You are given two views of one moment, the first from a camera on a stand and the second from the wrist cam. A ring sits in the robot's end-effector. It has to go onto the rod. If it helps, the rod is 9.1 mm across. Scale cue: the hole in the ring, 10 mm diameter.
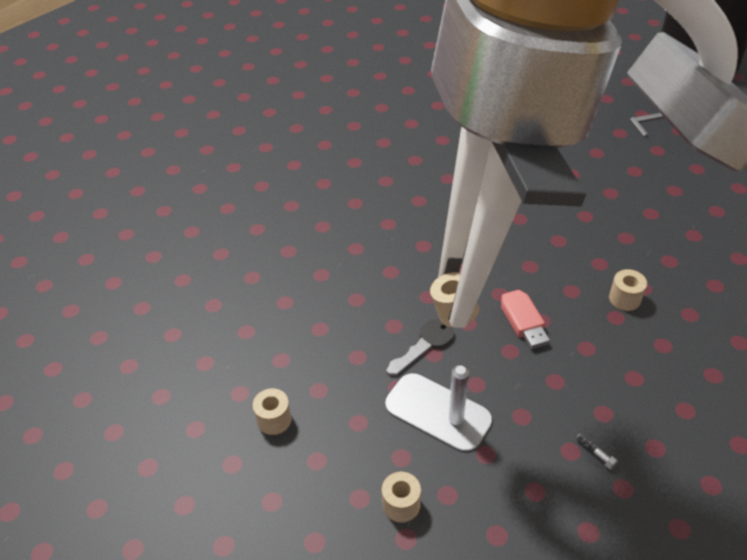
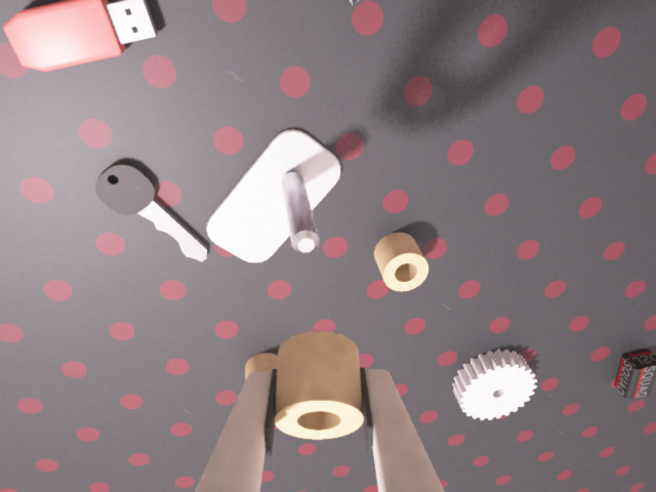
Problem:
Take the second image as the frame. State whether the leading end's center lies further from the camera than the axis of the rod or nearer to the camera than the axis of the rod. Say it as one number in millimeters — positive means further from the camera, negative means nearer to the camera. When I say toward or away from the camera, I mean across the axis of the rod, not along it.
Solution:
2.5
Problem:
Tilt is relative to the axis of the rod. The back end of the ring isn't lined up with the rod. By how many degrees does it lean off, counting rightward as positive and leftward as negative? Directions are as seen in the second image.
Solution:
-9°
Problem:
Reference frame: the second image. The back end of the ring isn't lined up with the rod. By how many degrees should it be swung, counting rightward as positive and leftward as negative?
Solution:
+9°
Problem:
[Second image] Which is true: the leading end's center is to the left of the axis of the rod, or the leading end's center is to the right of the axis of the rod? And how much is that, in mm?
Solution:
Left, 2.6 mm
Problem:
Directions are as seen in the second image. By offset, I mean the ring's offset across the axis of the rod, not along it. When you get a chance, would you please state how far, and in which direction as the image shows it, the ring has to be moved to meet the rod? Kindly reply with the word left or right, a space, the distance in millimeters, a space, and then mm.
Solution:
right 2.6 mm
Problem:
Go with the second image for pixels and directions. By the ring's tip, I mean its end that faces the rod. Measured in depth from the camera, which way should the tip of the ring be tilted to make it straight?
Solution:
Away from the camera
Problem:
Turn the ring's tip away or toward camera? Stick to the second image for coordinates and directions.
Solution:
away
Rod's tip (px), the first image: [460, 369]
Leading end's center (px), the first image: [458, 312]
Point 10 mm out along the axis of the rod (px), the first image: [461, 358]
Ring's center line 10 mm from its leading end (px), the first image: [454, 298]
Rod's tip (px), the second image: [306, 245]
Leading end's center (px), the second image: [318, 352]
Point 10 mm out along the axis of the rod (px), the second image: [310, 262]
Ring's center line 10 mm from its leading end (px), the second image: [318, 390]
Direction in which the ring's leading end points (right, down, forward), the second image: [-0.02, -0.73, 0.68]
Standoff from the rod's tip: 45.4 mm
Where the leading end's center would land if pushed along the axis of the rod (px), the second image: [299, 253]
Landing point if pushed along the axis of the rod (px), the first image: [454, 367]
